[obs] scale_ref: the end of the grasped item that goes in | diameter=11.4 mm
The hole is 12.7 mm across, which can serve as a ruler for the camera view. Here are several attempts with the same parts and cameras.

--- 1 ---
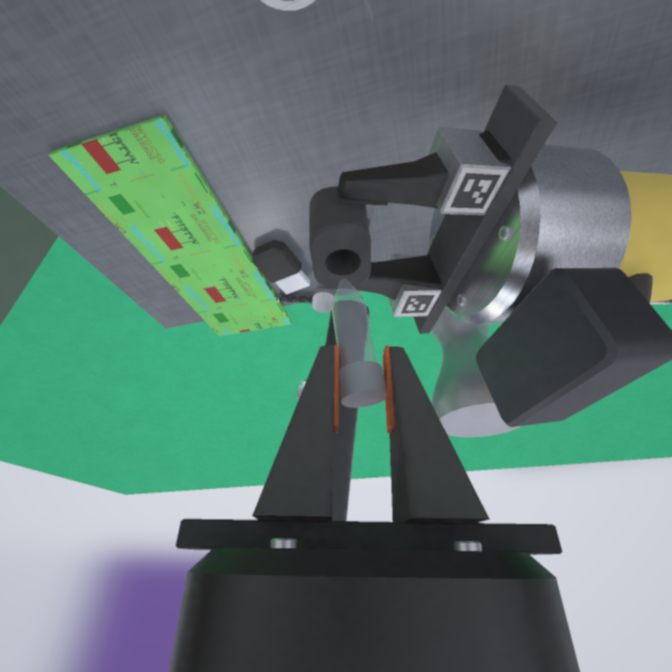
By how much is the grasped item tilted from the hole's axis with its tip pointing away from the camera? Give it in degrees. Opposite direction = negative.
-3
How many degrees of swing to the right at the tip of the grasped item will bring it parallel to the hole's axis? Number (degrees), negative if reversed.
+4
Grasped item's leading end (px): [344, 281]
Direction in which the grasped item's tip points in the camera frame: [-0.12, -0.85, 0.52]

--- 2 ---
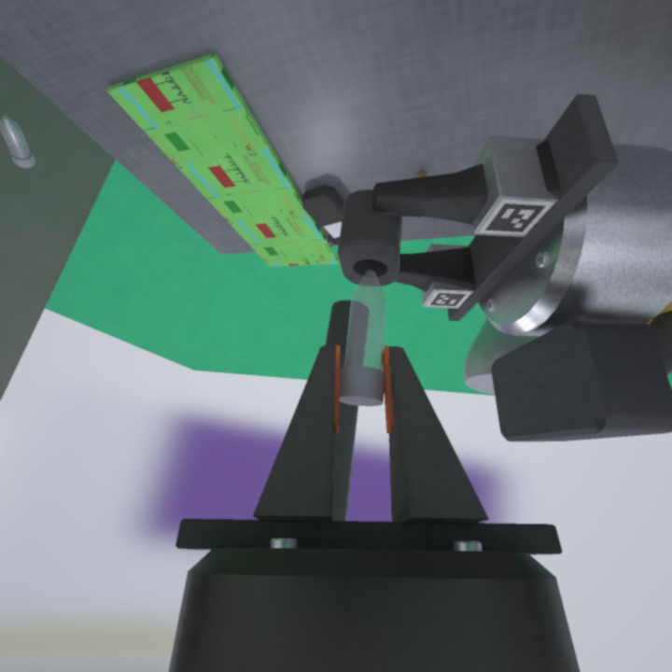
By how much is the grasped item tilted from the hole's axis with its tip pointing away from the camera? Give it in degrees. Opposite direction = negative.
+2
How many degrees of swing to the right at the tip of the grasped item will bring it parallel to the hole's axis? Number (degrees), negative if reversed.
+1
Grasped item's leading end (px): [370, 272]
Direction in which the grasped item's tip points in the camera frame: [0.11, -0.93, 0.36]

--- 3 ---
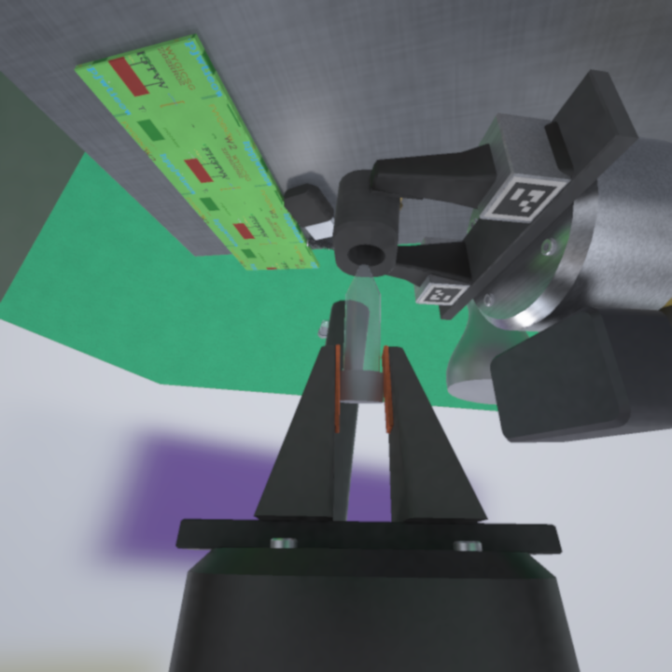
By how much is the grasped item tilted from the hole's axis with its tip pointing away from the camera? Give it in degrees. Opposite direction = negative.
-8
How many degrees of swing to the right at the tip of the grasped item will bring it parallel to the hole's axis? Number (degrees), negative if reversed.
+3
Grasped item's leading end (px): [364, 266]
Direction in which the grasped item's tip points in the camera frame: [0.04, -0.97, 0.24]

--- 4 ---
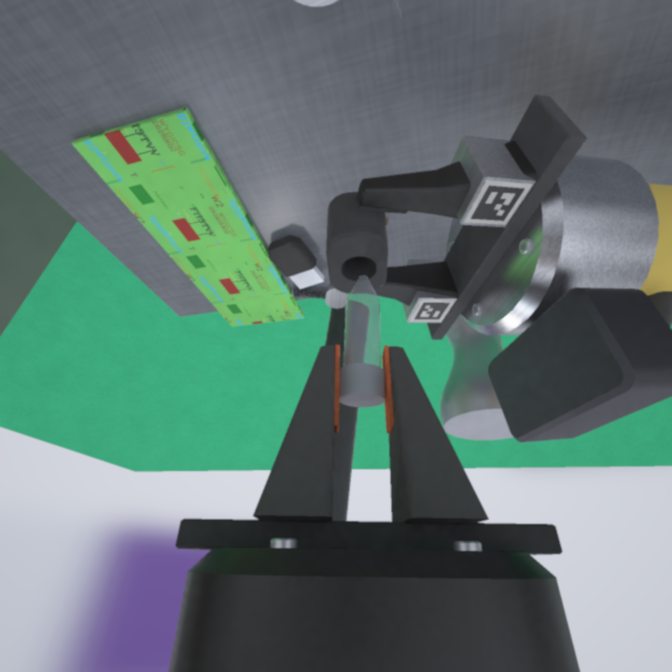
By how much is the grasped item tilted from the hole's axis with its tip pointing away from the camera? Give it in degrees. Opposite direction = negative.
-4
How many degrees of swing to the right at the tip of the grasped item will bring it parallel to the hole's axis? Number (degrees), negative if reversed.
-2
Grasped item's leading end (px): [363, 277]
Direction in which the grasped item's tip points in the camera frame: [0.05, -0.88, 0.47]

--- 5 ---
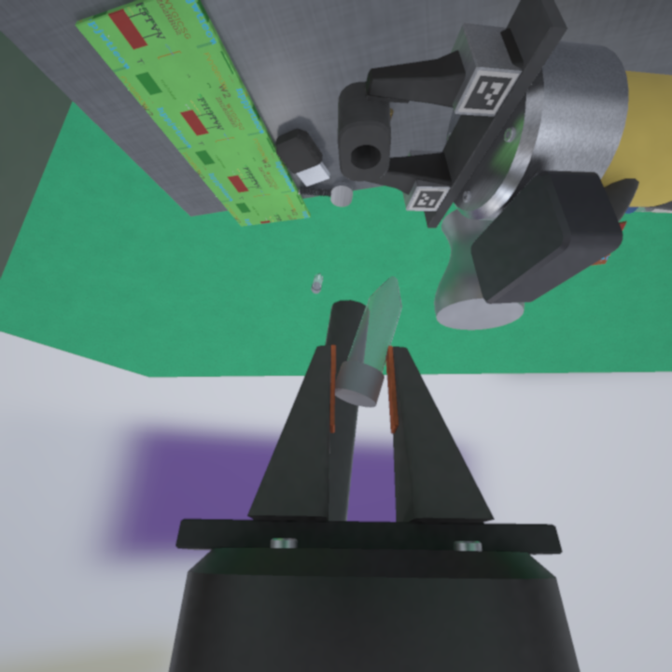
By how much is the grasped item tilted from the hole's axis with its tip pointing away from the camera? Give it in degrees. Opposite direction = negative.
+9
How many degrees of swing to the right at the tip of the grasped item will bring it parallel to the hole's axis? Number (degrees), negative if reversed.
-17
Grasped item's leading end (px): [393, 278]
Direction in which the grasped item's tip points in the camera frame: [0.32, -0.86, 0.40]

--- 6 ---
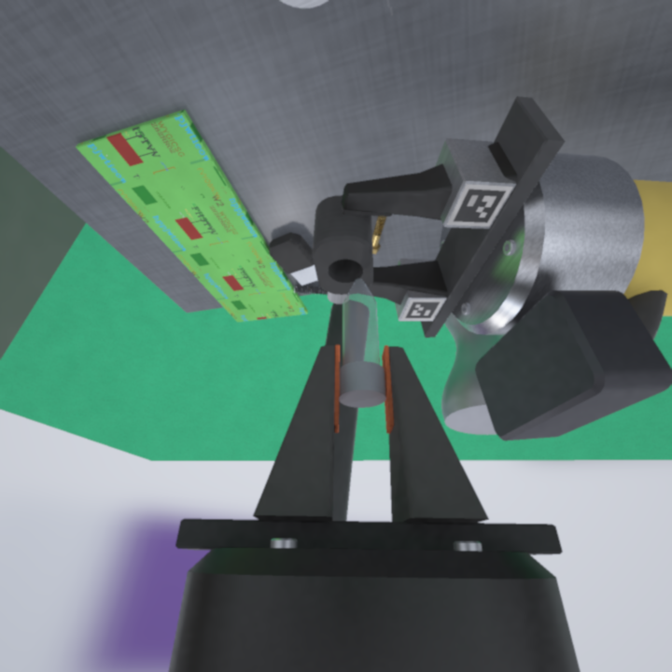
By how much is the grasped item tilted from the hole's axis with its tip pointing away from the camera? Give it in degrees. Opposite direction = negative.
0
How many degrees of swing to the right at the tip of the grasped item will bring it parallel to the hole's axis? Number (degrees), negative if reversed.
+1
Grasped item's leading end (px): [359, 281]
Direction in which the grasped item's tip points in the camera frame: [0.01, -0.85, 0.53]

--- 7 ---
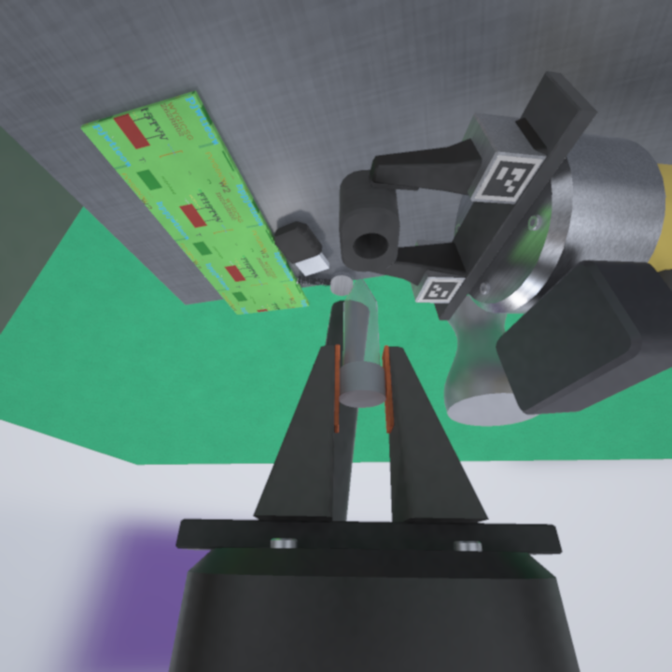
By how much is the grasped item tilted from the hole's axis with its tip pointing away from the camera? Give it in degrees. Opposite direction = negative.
0
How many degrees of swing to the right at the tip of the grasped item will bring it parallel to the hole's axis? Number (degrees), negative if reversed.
0
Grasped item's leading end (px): [360, 281]
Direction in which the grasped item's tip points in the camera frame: [0.02, -0.85, 0.53]

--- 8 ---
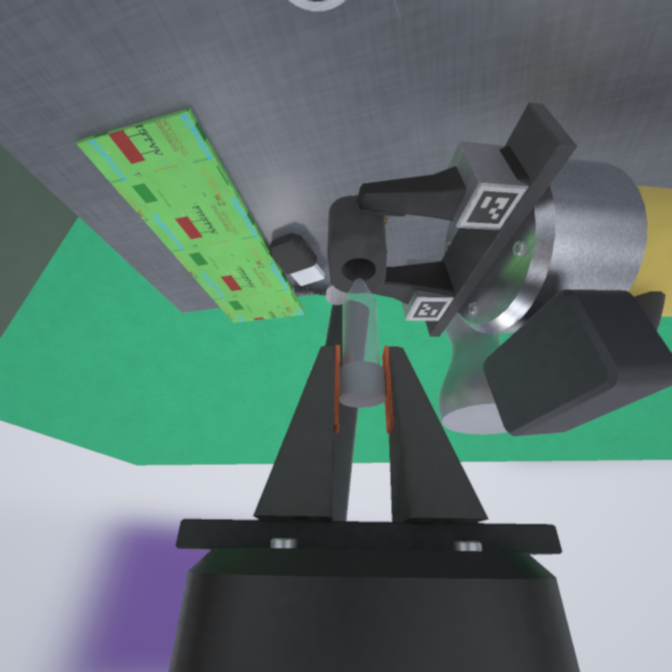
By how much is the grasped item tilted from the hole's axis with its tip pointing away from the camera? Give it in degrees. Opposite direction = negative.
0
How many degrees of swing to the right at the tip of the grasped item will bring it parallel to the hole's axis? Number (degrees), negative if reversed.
0
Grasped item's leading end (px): [359, 281]
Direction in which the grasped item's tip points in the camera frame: [0.01, -0.85, 0.53]
